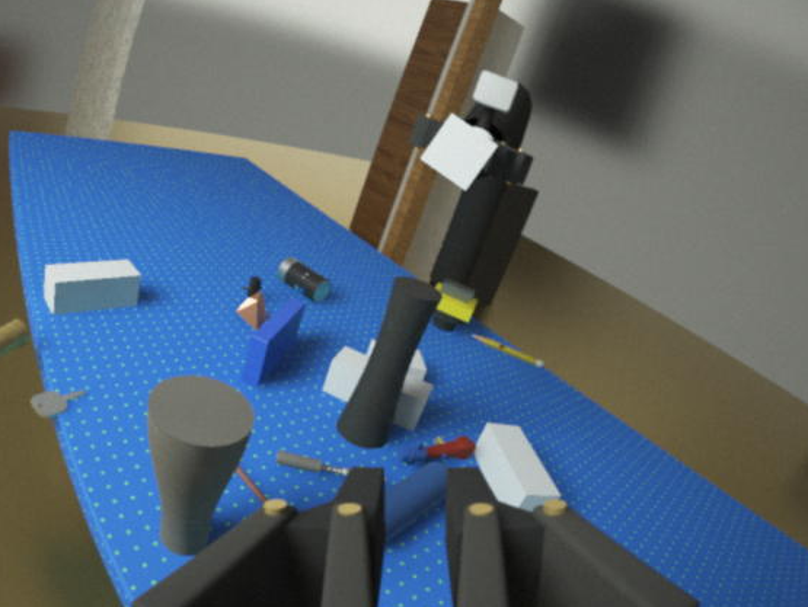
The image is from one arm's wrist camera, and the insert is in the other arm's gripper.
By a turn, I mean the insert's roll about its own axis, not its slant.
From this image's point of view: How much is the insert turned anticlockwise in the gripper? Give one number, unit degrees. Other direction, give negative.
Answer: -15
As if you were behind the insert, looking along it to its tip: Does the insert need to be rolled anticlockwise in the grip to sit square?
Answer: No
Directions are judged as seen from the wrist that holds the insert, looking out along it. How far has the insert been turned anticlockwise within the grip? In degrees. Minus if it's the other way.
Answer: 15
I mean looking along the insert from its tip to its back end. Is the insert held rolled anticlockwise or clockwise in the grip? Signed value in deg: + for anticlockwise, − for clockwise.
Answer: -15
